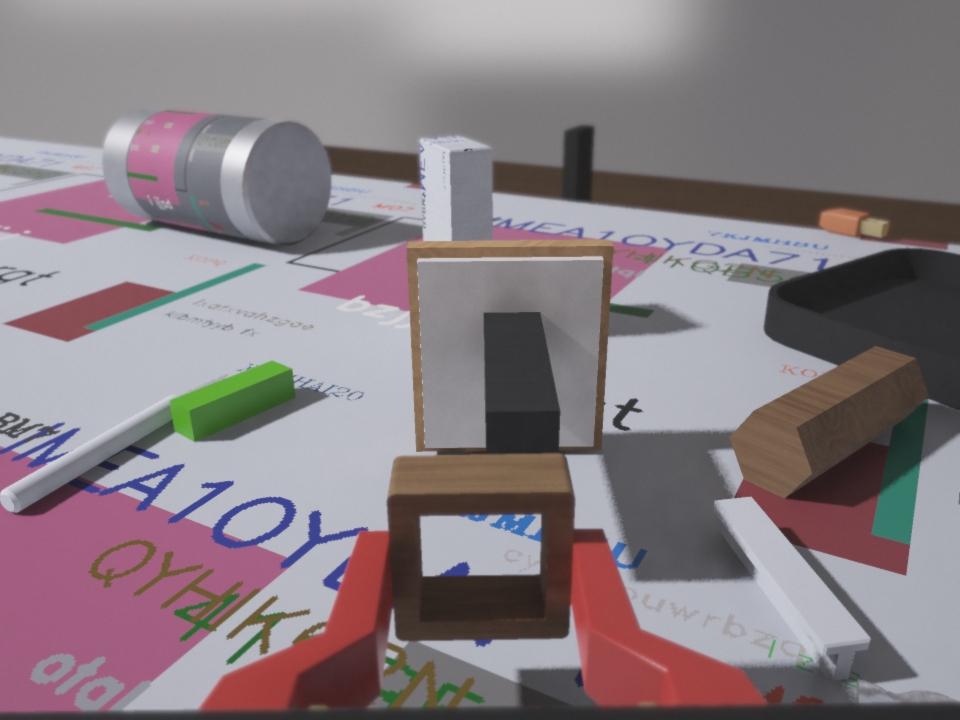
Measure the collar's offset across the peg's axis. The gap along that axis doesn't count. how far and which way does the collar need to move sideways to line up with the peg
9 mm right
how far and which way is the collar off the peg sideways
9 mm left
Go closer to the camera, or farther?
Closer.
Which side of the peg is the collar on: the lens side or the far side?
the far side
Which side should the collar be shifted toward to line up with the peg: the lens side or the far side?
the lens side
